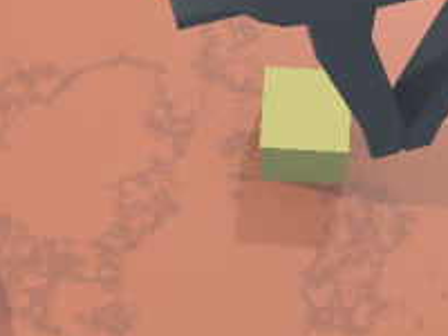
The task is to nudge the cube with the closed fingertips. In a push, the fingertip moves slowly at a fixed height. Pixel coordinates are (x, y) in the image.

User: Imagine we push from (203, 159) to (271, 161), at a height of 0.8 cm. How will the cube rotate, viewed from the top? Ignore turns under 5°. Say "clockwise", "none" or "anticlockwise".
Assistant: anticlockwise
